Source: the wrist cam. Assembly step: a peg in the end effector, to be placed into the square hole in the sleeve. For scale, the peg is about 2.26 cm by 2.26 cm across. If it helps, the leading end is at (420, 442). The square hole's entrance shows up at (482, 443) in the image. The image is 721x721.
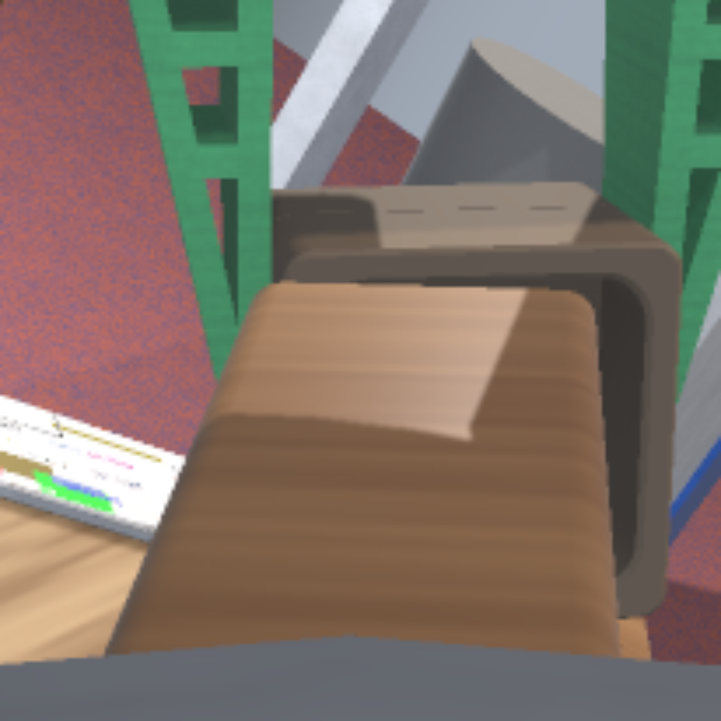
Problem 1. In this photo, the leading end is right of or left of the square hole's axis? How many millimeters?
9 mm left
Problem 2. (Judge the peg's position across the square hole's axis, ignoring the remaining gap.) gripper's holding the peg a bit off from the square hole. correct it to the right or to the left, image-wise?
to the right
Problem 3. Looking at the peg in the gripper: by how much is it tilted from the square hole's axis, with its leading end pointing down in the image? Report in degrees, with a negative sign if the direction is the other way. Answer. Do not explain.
-4
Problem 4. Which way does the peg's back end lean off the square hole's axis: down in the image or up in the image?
down
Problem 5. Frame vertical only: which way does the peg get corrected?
Toward the bottom
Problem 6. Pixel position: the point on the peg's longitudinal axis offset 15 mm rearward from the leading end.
(407, 530)
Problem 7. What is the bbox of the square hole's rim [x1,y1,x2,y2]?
[319, 277, 649, 604]
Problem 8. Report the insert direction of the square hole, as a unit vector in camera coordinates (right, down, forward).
[-0.14, -0.31, 0.94]
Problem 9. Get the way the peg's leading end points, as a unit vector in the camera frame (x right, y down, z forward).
[0.08, -0.38, 0.92]
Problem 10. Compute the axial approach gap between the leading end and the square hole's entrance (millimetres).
22
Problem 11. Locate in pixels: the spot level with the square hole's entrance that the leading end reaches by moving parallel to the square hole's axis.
(373, 361)
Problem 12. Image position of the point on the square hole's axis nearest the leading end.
(544, 533)
